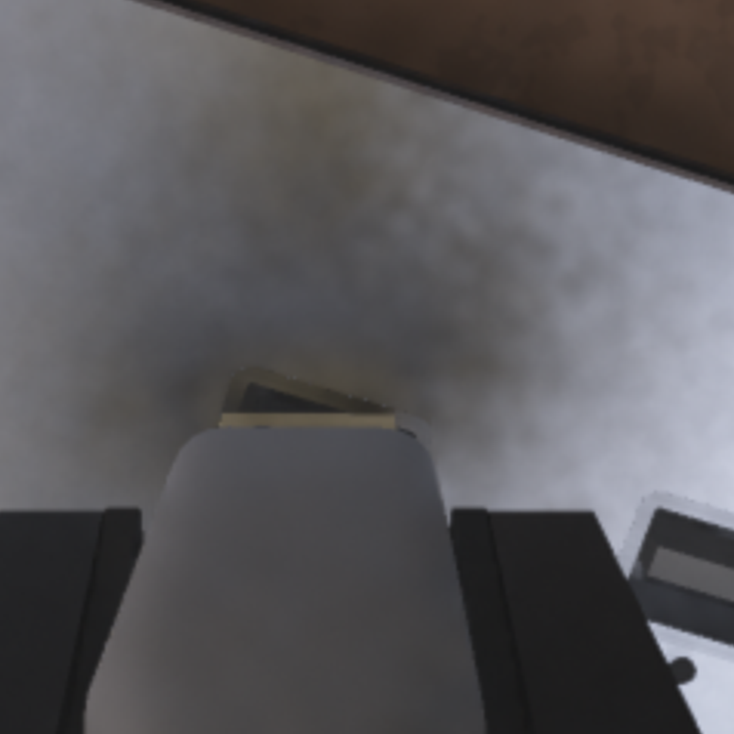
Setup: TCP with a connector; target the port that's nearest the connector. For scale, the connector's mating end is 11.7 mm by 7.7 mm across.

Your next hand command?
Turn the connector 18 degrees clockwise, as seen from its back end. Then guide it straight in.
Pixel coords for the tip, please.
(308, 466)
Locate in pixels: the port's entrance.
(314, 461)
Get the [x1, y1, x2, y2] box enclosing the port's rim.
[213, 381, 417, 540]
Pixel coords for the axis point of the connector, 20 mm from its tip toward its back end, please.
(299, 571)
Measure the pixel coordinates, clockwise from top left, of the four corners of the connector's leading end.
(222, 412), (394, 413), (392, 520), (223, 518)
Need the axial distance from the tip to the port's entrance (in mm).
2.6 mm
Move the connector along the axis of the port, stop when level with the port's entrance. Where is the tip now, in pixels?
(307, 455)
